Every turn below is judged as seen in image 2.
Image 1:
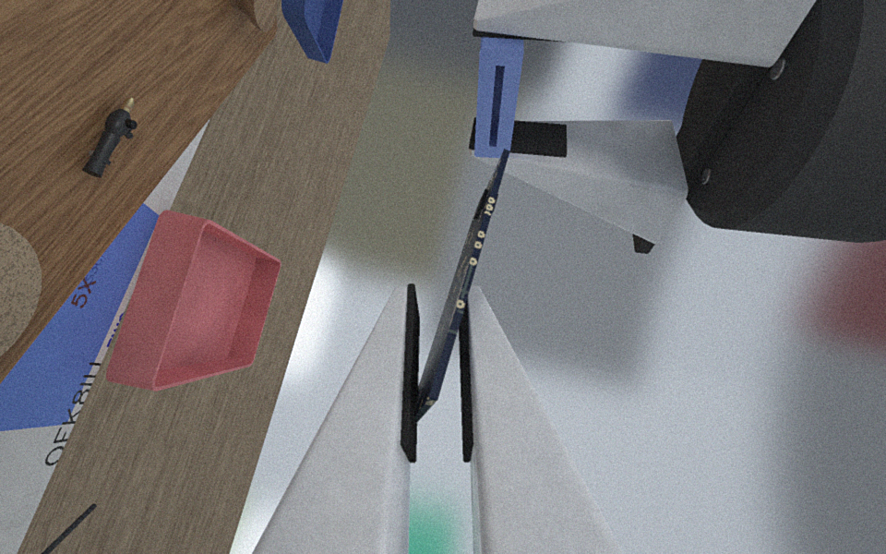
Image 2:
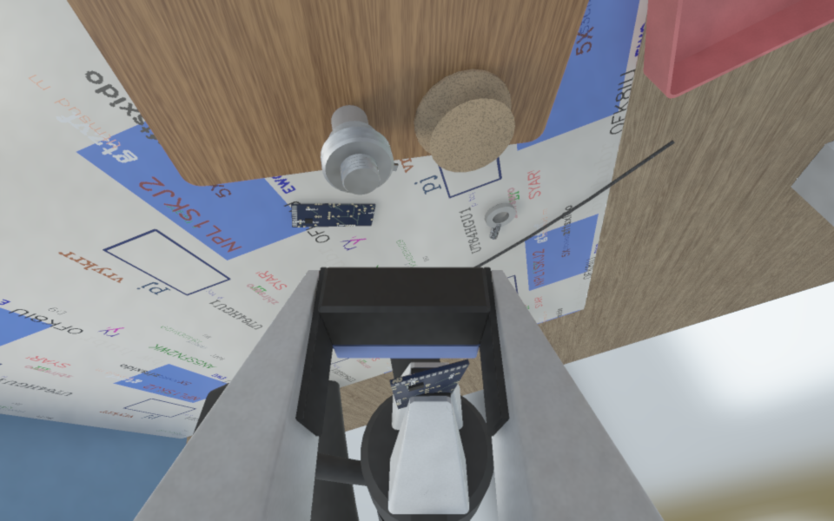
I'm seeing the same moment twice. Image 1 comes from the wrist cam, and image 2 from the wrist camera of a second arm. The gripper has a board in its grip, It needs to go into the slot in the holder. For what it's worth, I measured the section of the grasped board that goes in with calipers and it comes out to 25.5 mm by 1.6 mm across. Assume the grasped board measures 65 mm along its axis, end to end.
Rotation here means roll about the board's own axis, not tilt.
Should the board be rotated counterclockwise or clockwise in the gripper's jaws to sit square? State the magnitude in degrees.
Clockwise, 15°

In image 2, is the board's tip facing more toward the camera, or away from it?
Toward

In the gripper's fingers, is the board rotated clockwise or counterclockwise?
Counterclockwise
